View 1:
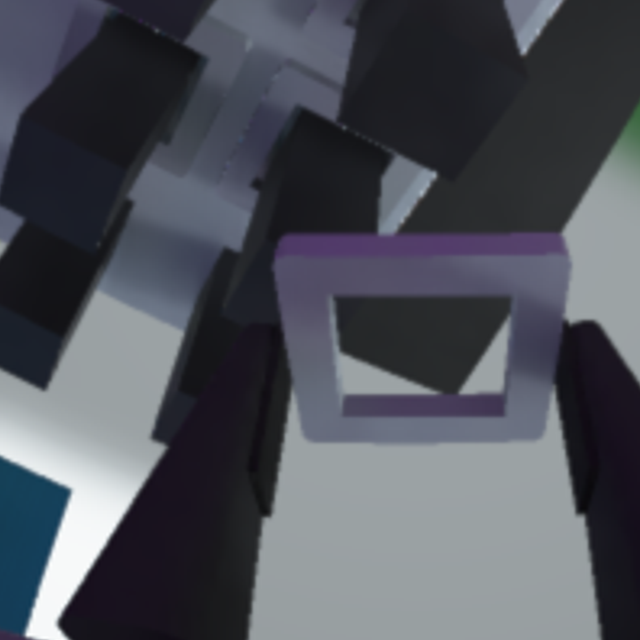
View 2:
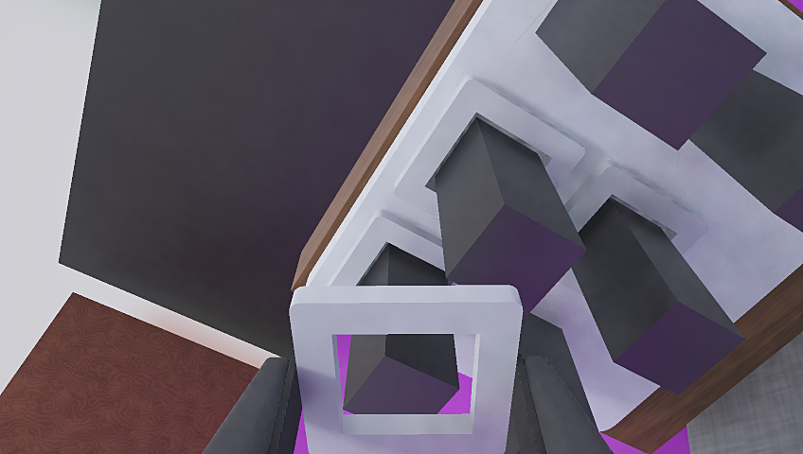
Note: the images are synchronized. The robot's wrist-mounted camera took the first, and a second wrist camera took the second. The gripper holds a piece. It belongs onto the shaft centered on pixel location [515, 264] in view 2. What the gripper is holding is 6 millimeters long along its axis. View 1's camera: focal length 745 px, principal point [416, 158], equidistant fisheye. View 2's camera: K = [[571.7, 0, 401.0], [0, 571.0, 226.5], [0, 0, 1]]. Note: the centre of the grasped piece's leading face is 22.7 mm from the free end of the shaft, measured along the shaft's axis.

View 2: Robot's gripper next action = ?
Roll the piece 31.5° clockwise, as seen from its tail end. Shift the piece 28.5 mm right and 7.8 mm to the near side. Then push it straight on.

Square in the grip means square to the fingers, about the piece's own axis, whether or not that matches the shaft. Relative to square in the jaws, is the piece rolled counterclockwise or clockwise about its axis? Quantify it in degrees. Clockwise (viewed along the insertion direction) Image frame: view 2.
0.0°
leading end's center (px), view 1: [423, 338]
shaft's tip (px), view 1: [294, 303]
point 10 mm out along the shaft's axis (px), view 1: [288, 336]
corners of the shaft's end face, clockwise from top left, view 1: [265, 238], [373, 289], [320, 359], [220, 315]
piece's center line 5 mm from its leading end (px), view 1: [423, 358]
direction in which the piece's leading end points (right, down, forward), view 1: [0.00, -0.51, 0.86]
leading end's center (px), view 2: [406, 367]
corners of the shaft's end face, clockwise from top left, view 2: [504, 204], [586, 250], [524, 318], [446, 278]
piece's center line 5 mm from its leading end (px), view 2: [406, 384]
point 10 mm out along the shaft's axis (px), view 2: [522, 289]
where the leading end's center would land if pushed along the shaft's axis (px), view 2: [405, 304]
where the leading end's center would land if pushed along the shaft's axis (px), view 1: [422, 258]

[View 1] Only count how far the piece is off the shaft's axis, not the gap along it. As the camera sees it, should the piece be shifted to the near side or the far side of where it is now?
the far side

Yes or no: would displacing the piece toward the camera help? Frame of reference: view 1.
No
